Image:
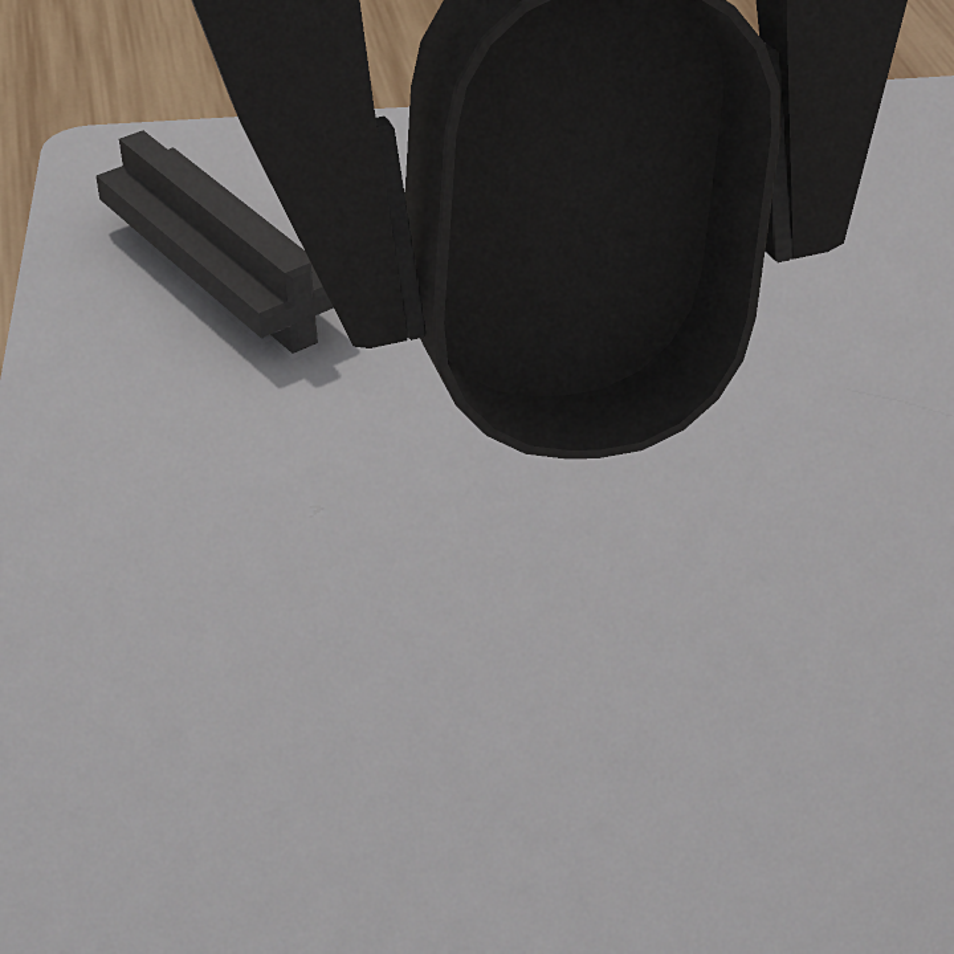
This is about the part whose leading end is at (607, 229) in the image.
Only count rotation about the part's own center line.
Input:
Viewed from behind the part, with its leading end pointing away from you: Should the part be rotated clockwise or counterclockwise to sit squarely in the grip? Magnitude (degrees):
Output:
12° clockwise
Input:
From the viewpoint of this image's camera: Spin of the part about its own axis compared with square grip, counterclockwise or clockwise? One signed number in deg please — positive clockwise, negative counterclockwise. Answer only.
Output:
12
